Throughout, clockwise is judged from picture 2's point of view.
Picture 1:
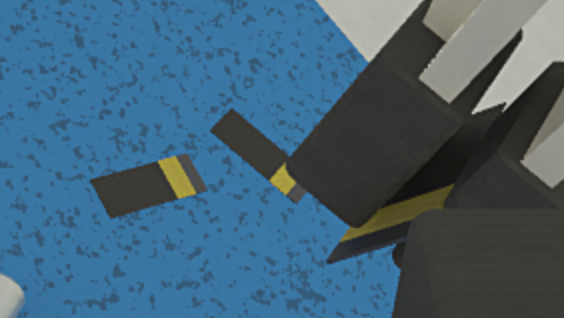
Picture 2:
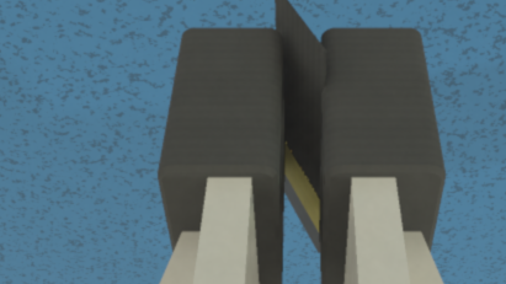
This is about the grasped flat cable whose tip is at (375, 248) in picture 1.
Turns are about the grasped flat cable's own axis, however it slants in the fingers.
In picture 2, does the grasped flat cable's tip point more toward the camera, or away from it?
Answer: Away
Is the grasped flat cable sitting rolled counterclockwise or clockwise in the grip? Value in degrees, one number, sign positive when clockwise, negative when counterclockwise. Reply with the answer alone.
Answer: -24
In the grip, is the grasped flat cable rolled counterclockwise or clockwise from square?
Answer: Counterclockwise
